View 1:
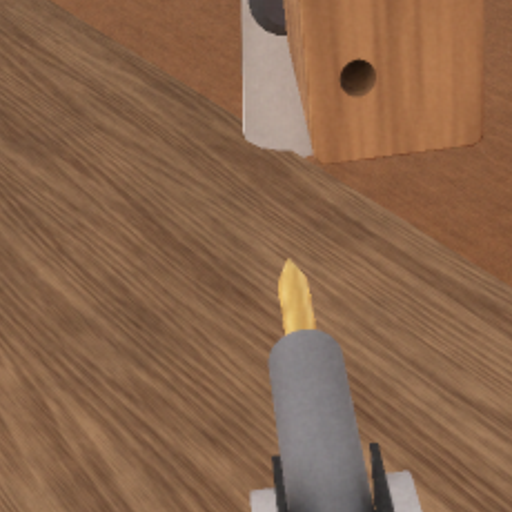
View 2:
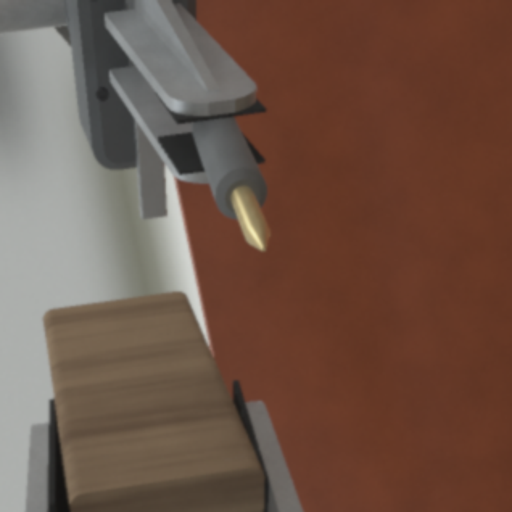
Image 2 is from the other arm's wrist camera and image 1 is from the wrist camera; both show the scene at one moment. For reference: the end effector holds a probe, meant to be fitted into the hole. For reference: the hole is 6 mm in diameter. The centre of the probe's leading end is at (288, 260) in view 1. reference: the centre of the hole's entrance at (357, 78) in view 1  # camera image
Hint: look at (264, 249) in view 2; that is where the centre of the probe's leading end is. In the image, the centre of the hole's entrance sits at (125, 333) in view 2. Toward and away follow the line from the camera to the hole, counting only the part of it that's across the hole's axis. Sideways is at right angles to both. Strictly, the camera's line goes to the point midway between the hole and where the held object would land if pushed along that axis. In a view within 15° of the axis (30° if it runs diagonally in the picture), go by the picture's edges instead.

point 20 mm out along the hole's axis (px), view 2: (113, 292)
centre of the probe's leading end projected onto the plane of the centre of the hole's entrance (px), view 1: (288, 260)
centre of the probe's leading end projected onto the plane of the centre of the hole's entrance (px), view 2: (264, 249)
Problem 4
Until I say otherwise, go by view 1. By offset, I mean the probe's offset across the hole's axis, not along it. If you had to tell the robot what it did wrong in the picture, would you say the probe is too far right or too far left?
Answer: I'd say it's too far left.
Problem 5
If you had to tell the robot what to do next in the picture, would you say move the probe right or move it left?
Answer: I'd say move it right.
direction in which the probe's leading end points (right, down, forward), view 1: [-0.09, -0.71, 0.70]
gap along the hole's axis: 0 mm
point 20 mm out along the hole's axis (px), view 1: (373, 121)
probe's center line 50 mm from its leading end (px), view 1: (317, 433)
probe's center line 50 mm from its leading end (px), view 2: (229, 166)
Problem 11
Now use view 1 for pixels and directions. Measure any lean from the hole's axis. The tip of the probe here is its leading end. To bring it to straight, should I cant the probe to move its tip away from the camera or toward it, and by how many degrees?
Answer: Tip away from the camera, 5.3°
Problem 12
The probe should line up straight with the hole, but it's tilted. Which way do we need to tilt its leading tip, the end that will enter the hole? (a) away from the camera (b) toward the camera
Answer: a
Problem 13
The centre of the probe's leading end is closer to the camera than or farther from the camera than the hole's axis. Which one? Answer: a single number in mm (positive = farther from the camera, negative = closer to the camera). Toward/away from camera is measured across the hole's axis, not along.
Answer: 28
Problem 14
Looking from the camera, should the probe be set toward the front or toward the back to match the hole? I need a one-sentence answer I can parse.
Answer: It should be set toward the front.
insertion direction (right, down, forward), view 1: [-0.08, -0.64, 0.76]
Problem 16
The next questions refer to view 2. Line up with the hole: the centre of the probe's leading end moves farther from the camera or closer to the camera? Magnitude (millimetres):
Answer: farther, 4 mm
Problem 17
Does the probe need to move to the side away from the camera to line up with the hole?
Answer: Yes
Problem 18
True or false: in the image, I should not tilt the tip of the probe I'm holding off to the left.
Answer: True
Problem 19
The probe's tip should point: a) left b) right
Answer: b
